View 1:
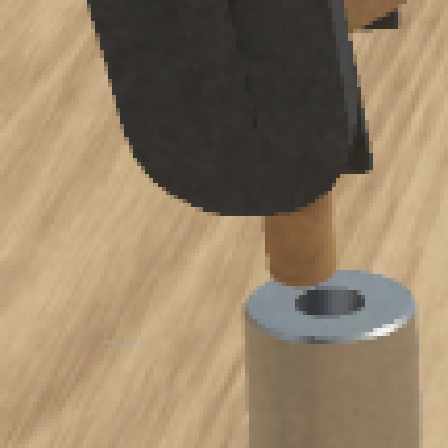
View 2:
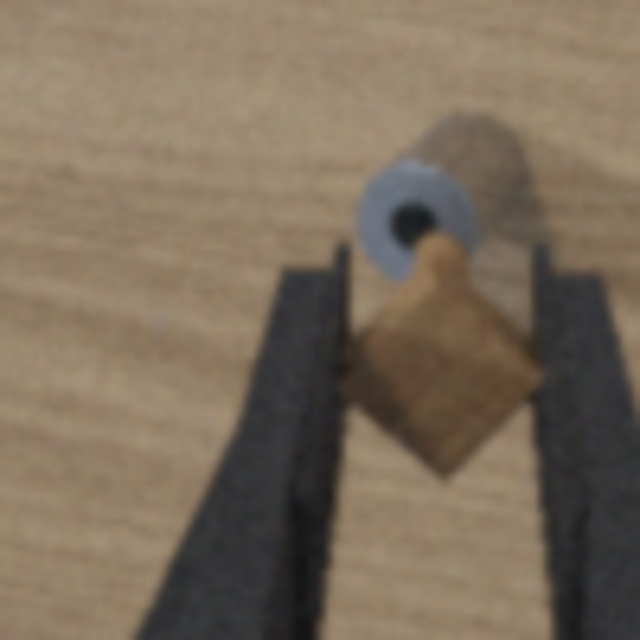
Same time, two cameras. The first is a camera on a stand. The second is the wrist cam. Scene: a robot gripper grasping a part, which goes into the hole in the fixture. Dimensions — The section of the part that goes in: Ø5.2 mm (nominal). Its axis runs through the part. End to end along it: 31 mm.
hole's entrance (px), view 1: (329,302)
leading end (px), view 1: (302,268)
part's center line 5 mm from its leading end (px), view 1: (298,218)
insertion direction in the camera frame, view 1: [-0.05, 0.89, 0.45]
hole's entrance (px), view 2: (414,227)
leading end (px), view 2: (440,258)
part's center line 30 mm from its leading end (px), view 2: (439,377)
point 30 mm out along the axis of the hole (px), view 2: (314,332)
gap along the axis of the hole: 4.8 mm
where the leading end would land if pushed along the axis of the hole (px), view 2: (453,243)
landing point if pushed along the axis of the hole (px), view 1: (305,325)
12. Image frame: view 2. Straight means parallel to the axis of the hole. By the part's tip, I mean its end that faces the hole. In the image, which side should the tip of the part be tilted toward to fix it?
Right
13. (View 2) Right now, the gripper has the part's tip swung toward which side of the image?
Left
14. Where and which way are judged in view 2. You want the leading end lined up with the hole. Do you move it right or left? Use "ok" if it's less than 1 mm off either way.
left
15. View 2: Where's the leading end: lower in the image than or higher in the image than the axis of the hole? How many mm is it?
lower, 1.3 mm
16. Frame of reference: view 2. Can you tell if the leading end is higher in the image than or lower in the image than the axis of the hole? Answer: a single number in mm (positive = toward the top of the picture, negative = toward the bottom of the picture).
-1.3
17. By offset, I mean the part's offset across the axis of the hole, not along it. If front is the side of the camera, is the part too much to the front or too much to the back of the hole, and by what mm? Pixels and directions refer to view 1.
Too much to the front, 4.0 mm.
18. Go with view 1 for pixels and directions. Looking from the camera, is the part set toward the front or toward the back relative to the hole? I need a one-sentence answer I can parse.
It is set toward the front.
